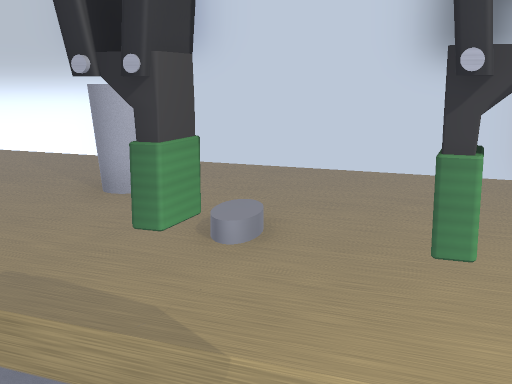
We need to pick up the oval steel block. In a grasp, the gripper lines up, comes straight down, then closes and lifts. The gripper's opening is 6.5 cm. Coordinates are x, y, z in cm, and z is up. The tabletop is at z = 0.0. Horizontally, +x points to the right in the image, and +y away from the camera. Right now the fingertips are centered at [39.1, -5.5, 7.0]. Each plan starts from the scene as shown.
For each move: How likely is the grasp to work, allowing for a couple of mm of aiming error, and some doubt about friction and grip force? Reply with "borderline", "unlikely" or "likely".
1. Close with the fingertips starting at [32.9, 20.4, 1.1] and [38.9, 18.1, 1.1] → borderline
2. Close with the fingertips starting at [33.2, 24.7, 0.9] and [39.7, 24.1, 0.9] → likely
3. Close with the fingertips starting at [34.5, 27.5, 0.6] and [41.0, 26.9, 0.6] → unlikely
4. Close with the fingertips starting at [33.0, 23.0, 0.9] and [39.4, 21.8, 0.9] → likely
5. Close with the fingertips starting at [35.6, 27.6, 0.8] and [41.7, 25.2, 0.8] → unlikely
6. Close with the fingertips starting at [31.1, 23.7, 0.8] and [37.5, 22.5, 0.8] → unlikely
